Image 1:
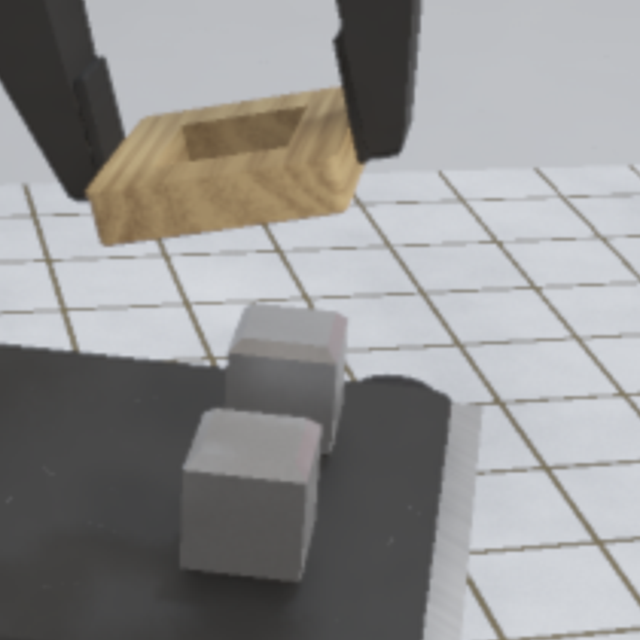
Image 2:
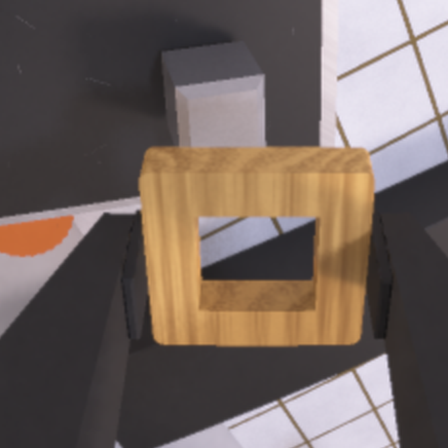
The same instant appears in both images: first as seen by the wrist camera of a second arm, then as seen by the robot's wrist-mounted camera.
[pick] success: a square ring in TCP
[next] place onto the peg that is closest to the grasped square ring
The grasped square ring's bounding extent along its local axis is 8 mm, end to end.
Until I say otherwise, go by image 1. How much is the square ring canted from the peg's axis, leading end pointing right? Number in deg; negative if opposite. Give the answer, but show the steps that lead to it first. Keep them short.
Leading end at [244, 188]
10 mm back along its center line: [228, 118]
If it were straight, that would be at [247, 118]
The difference has a component of 19.0 px left
At about 7.47 px/mm, that's 19.0 / 7.47 = 2.5 mm
Its rear end leans asin(2.5 / 10) = 14° that way, so its leading end points right
Answer: 14
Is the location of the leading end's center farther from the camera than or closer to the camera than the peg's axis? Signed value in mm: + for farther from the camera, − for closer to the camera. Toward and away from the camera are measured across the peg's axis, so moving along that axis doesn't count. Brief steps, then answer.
Image 1: leading end at [244, 188], peg at [254, 435]
Image 2: leading end at [257, 236], peg at [224, 125]
Let g be the gap along the axis, d the offset away from image 1's camera, and s the offset to the right in image 1
s ≈ -3.1 mm
In image 1 it looks 33.5 mm out along the axis: 0.88 g + 0.48 d = 33.5
In image 2 it looks 18.3 mm out along the axis: 0.54 g - 0.83 d + 0.17 s = 18.3
Solving: g = 37.2 mm, d = 1.5 mm
Answer: 1.5
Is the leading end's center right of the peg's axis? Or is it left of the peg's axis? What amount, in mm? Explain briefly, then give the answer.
Leading end at [244, 188], peg at [254, 435]
Gap along the axis ≈ 37.3 mm
Pushed straight on, it lands at [233, 429]
Its miss has a component of 21.5 px left
Scale that way ≈ 6.9 px/mm
Offset = 21.5 / 6.9 = 3.1 mm
Answer: 3.1 mm left
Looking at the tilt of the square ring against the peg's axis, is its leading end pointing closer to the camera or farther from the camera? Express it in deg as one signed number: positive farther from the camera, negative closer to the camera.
-3
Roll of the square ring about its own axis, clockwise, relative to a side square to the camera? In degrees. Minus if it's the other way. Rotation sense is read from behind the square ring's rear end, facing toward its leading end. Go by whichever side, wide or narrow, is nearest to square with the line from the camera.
14
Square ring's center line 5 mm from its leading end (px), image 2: [257, 256]
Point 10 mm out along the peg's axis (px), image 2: [236, 151]
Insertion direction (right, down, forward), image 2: [-0.26, -0.44, 0.86]
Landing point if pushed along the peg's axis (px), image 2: [207, 122]
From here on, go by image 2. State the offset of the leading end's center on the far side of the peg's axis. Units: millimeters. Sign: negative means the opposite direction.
-2.1
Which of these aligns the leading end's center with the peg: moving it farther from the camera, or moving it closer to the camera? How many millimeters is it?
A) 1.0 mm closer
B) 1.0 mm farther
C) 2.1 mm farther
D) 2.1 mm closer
C
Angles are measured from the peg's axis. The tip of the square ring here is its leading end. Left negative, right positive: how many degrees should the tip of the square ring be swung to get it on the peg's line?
-14°
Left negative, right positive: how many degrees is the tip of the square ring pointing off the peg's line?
14°
